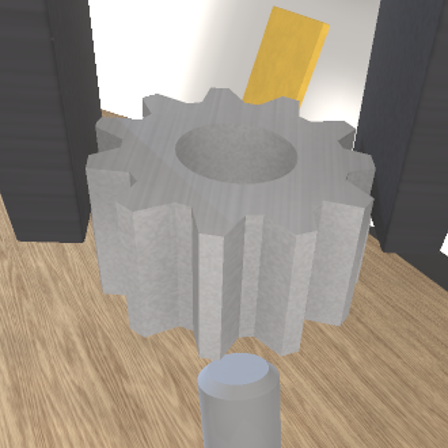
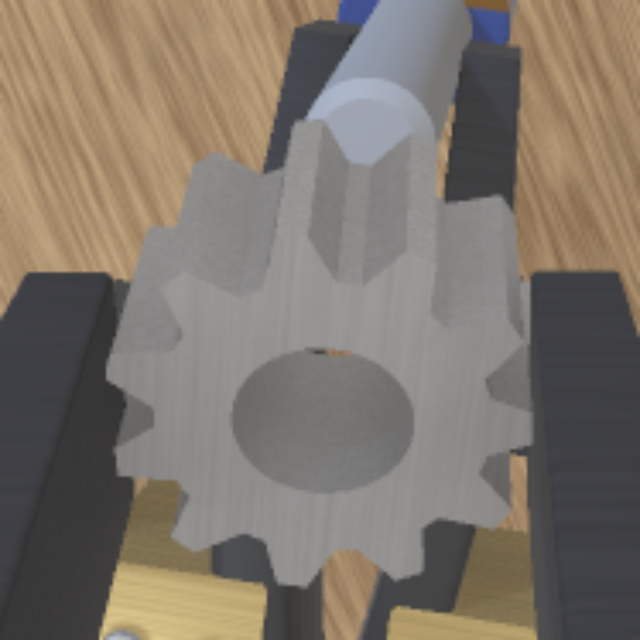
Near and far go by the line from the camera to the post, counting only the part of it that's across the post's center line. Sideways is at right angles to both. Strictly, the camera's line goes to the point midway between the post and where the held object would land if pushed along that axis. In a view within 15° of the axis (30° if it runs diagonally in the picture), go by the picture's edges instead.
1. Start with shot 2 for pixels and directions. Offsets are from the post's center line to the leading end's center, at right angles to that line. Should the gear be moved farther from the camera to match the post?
No
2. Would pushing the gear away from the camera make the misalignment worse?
Yes
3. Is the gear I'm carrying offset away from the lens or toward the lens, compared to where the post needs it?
It's offset away from the lens.
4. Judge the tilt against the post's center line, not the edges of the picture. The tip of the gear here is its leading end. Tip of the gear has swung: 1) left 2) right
1
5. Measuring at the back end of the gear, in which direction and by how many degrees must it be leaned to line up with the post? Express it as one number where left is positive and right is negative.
+9.9°
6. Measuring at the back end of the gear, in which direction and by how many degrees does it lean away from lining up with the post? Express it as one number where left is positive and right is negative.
-9.9°
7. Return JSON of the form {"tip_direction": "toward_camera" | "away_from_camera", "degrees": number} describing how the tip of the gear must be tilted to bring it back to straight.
{"tip_direction": "away_from_camera", "degrees": 11.9}
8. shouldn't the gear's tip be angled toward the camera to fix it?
no
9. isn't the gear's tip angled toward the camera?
yes
